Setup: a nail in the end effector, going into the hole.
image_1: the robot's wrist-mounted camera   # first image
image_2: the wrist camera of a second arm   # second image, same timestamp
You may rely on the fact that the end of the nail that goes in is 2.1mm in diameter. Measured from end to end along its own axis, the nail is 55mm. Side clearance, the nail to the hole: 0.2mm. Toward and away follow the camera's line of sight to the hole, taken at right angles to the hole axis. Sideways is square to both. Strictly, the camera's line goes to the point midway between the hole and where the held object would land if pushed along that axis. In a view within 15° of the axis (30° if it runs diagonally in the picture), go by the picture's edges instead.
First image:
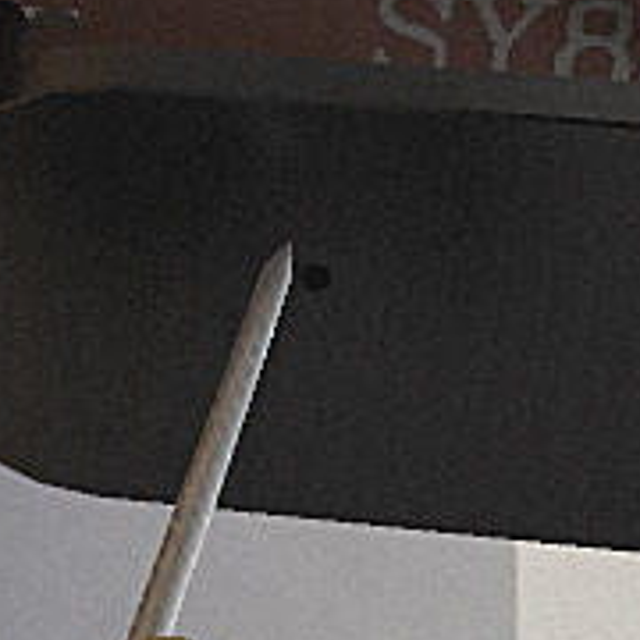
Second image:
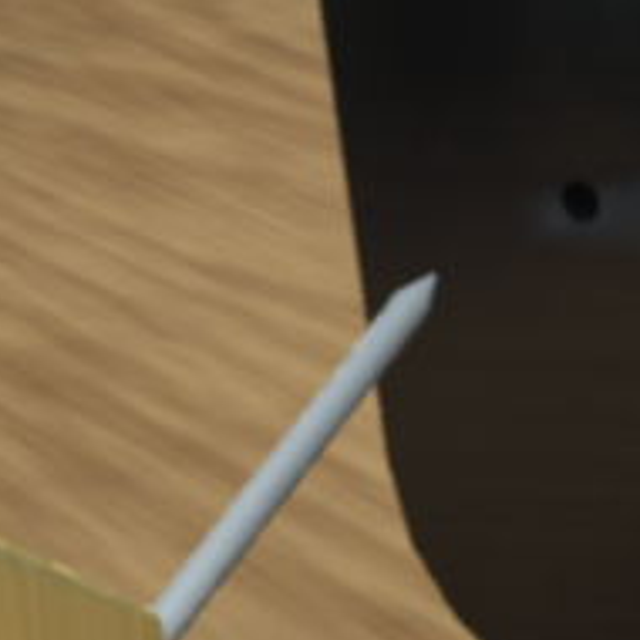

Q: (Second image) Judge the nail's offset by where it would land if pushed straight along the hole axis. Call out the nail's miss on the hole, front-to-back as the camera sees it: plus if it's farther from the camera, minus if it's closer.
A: +8 mm
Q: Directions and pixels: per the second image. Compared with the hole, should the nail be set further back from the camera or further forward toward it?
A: Further forward
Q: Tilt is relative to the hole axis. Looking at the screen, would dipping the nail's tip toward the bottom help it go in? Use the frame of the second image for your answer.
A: Yes
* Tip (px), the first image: (287,243)
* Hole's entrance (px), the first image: (315,278)
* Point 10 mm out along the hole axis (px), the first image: (323,365)
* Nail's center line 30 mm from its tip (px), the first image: (167,583)
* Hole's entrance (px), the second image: (580,201)
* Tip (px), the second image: (433,277)
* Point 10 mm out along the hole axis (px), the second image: (493,249)
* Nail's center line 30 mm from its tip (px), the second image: (194,585)
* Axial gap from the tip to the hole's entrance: 6 mm
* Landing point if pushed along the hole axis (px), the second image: (482,250)
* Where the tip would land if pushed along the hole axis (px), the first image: (284,200)
